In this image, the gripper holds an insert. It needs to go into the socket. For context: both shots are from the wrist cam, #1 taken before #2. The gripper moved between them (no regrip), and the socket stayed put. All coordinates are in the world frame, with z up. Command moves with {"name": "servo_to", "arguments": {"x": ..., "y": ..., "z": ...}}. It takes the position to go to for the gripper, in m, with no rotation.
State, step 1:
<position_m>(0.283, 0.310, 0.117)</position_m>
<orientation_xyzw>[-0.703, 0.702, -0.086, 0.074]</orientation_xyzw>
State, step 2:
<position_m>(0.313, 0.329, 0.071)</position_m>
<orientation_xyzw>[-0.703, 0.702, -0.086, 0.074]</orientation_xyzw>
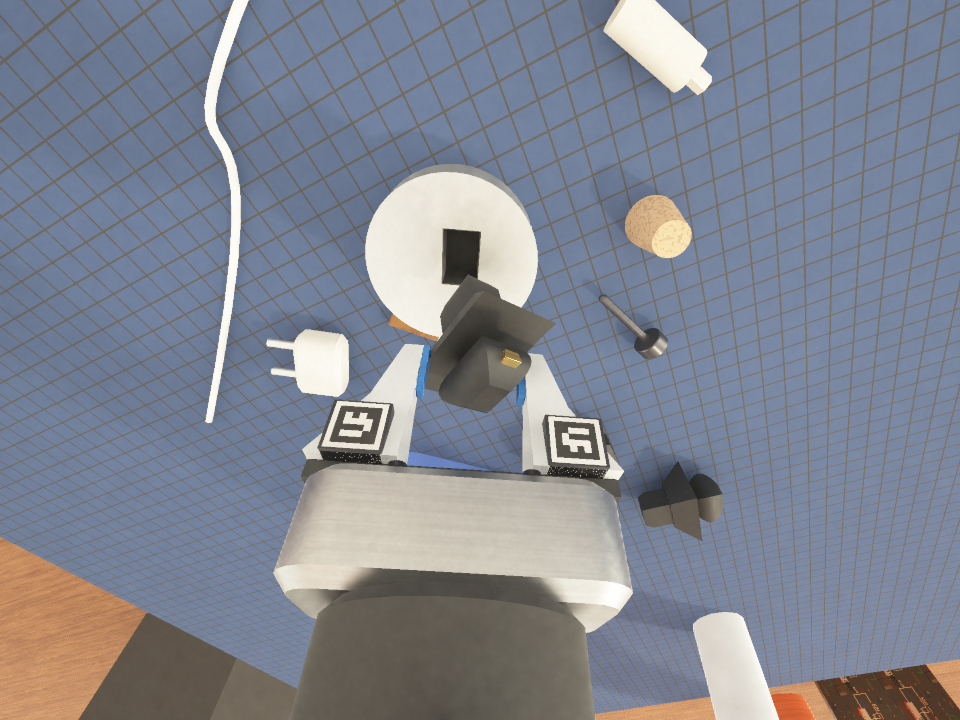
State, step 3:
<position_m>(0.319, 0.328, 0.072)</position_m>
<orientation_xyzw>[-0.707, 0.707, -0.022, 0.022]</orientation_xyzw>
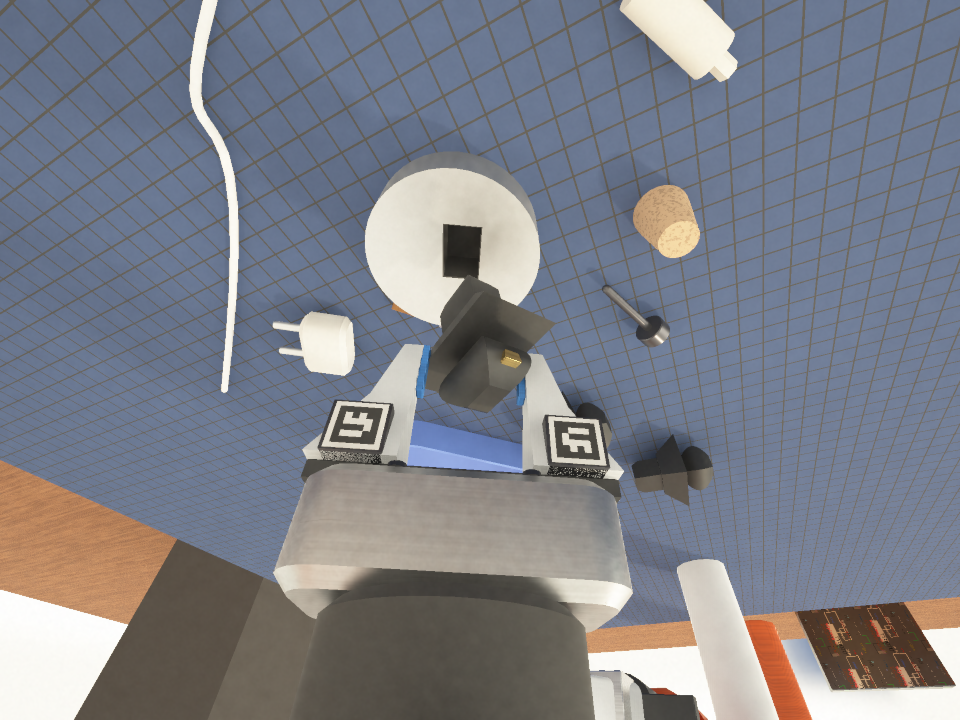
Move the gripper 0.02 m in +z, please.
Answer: {"name": "servo_to", "arguments": {"x": 0.319, "y": 0.328, "z": 0.092}}
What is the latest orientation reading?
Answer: [-0.707, 0.707, -0.022, 0.022]
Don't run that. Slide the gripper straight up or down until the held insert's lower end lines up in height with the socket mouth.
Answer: {"name": "servo_to", "arguments": {"x": 0.319, "y": 0.328, "z": 0.052}}
